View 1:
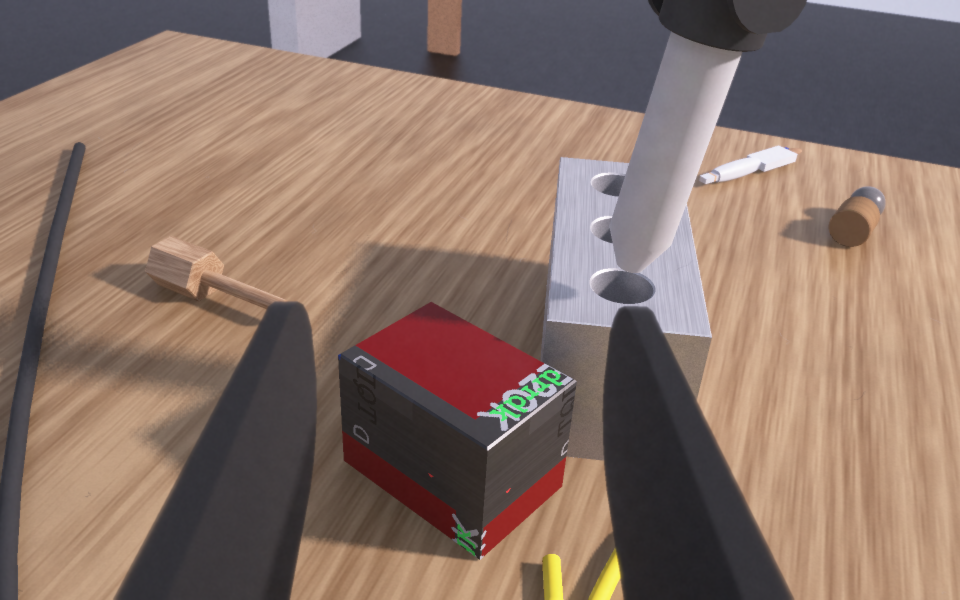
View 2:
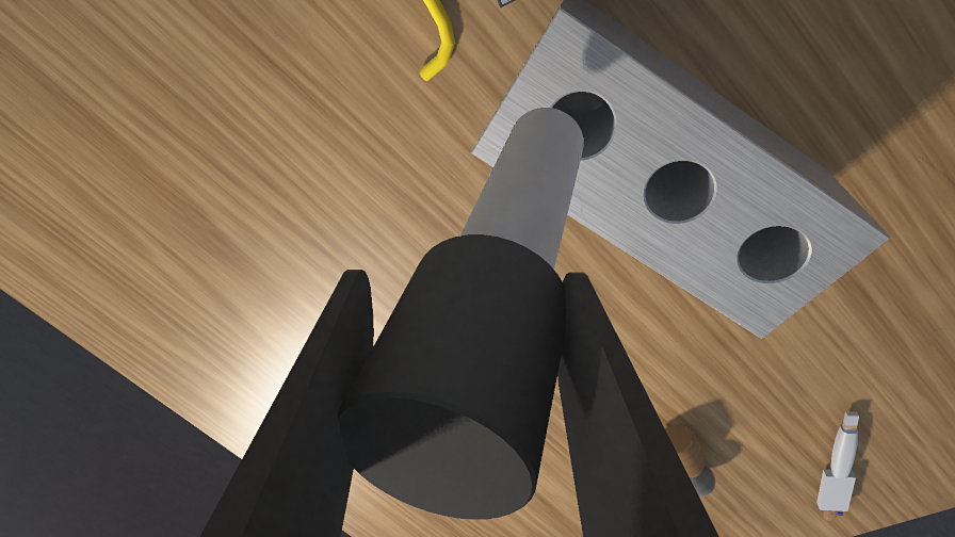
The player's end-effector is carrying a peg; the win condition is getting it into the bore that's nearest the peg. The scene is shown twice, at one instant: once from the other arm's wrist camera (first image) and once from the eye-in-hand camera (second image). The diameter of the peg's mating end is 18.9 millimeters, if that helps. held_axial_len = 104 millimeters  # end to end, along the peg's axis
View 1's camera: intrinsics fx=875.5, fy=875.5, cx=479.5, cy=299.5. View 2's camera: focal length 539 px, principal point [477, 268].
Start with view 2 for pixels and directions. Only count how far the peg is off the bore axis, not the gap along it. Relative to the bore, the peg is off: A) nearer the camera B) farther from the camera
A

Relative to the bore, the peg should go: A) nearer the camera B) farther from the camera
B

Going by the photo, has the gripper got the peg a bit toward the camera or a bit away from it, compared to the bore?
A bit toward the camera, 3 mm.

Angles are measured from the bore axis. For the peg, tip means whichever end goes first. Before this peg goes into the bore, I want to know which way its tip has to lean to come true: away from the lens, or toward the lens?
Away from the lens

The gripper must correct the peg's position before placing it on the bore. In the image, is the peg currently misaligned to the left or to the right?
To the left

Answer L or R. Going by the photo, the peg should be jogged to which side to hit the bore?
R

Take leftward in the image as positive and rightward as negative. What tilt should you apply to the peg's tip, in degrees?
3°
